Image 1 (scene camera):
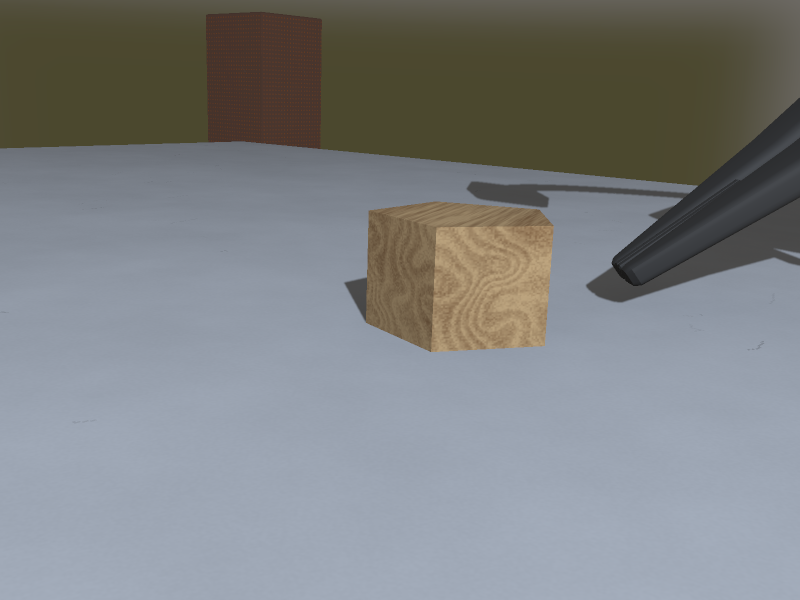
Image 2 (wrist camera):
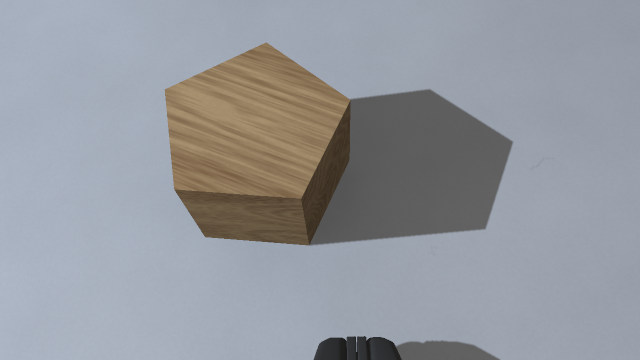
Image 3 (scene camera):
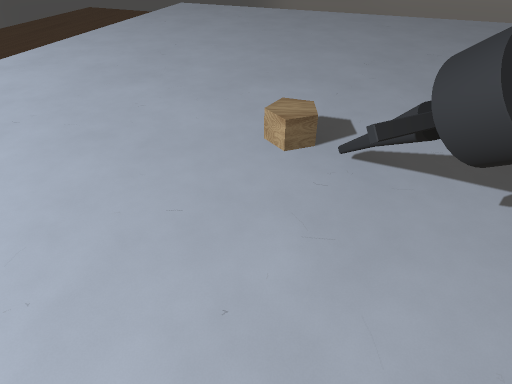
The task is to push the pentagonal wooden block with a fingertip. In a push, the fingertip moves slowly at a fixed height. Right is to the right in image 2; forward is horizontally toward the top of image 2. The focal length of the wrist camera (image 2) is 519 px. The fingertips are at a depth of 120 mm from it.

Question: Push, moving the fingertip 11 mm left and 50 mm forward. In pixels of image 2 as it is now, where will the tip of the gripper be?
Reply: [310, 159]

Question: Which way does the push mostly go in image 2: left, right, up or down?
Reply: up

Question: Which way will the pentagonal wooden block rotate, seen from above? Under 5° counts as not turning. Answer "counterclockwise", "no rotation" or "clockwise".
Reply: counterclockwise
